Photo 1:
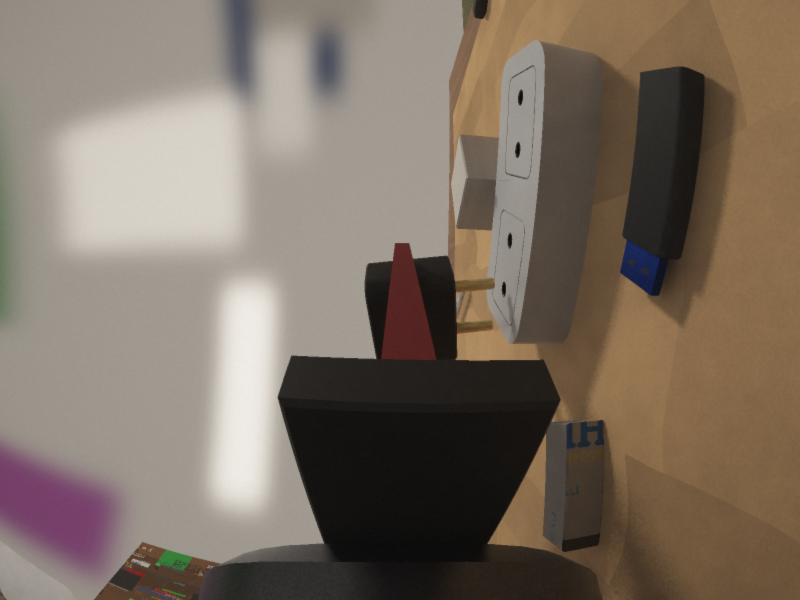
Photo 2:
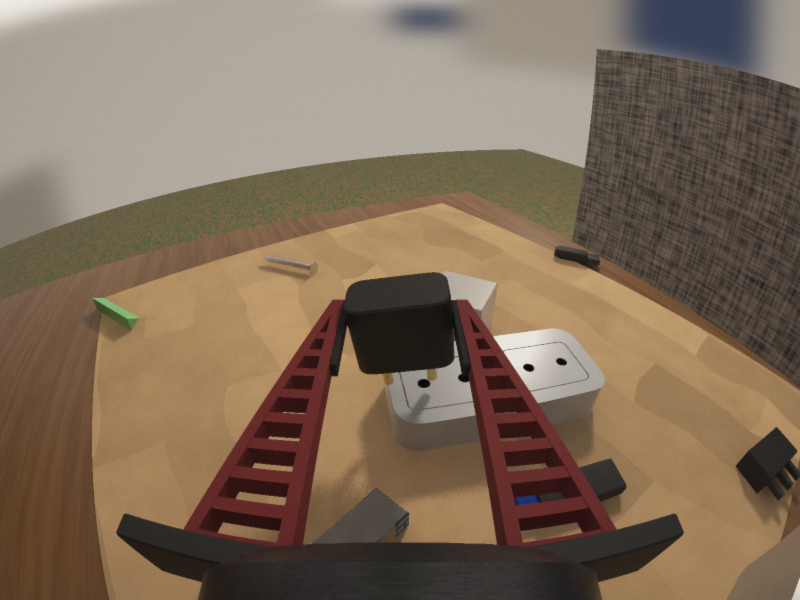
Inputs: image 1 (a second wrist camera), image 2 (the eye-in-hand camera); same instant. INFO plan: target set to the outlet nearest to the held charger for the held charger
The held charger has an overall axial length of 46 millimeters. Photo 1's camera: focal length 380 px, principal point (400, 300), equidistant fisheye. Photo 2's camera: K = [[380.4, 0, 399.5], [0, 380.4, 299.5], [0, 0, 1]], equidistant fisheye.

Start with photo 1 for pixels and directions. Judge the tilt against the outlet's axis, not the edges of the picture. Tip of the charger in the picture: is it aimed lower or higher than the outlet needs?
higher
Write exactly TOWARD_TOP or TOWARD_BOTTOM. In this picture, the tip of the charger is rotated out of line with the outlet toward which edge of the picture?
TOWARD_TOP
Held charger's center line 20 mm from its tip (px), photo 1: (441, 309)
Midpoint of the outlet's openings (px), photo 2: (444, 380)
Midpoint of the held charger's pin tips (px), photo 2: (410, 380)
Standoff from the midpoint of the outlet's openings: 3.6 mm
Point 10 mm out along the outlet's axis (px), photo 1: (481, 264)
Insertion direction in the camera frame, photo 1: [1.00, 0.02, 0.02]
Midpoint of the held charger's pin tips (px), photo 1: (493, 304)
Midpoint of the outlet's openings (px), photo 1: (506, 265)
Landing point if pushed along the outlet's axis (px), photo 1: (502, 304)
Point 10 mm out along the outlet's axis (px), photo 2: (446, 364)
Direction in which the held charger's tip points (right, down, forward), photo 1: [0.99, -0.10, -0.04]
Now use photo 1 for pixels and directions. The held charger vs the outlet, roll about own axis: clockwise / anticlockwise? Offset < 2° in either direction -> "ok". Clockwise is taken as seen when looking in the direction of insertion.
Clockwise
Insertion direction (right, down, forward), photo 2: [0.00, 0.85, 0.53]
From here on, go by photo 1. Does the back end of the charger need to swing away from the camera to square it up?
No
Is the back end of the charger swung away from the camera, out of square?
Yes
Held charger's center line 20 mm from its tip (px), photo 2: (405, 345)
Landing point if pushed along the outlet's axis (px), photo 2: (410, 386)
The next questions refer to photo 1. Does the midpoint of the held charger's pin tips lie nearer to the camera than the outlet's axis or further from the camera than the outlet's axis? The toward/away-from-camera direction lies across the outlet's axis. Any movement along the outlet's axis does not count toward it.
Further
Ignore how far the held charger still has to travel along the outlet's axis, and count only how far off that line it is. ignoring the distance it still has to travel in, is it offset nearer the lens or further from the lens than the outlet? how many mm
further from the lens, 4.8 mm
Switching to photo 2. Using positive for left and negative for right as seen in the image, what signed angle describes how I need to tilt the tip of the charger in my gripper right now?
7°
